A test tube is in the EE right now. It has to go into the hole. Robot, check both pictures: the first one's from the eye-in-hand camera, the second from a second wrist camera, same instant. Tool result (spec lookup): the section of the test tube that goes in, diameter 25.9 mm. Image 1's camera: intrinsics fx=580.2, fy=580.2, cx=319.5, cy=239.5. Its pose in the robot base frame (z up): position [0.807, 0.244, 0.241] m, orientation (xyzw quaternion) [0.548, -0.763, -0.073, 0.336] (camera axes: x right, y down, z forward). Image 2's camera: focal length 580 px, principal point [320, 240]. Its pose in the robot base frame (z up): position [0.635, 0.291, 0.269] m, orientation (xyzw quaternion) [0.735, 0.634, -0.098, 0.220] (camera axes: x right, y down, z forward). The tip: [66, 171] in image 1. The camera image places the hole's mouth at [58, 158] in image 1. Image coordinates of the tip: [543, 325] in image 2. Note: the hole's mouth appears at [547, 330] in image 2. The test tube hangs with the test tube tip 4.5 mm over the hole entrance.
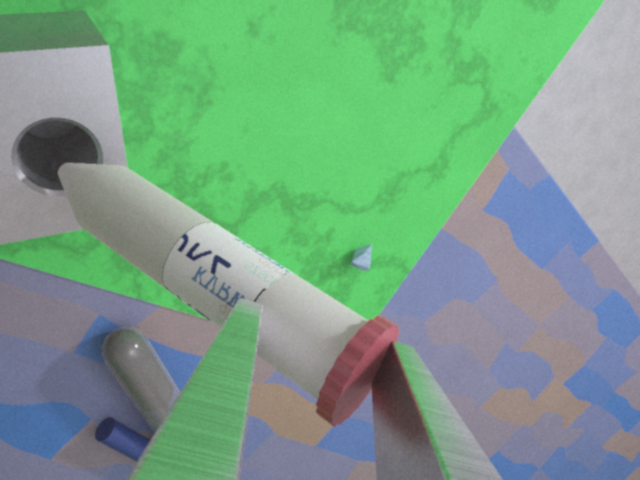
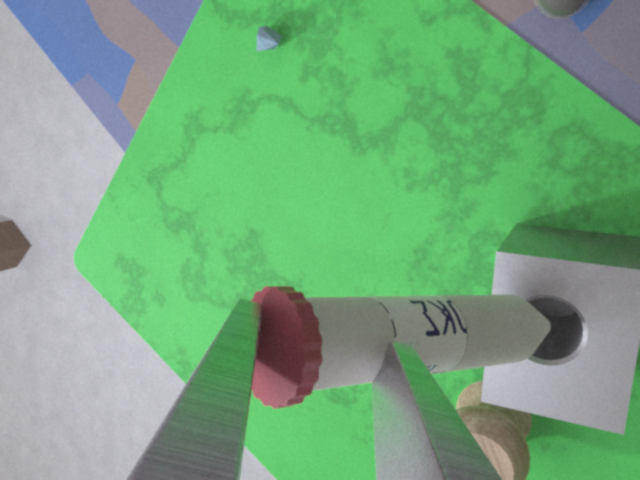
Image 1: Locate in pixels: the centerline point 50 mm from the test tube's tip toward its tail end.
[159, 234]

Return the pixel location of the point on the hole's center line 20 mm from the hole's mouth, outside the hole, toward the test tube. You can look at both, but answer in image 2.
[542, 348]

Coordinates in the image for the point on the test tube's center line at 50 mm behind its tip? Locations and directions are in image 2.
[466, 331]

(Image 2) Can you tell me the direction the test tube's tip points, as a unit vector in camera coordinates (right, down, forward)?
[0.79, 0.05, 0.62]

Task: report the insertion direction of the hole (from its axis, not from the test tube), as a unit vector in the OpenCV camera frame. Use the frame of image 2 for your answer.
[0.42, -0.20, 0.88]

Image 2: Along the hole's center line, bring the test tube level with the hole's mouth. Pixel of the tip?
[544, 322]

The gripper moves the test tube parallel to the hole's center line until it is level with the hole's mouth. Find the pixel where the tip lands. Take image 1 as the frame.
[64, 166]

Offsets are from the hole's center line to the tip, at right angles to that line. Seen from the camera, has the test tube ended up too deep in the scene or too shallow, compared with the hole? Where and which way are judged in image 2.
Too shallow

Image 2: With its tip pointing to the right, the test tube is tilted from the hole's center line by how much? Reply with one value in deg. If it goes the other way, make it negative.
29

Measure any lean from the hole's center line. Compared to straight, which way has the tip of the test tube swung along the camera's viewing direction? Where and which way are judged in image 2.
Away from the camera

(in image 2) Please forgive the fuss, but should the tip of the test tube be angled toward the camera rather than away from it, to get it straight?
Yes

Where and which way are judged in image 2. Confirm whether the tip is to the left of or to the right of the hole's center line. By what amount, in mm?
left, 1.8 mm

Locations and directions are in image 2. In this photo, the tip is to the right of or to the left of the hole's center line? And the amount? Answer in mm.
left, 1.8 mm
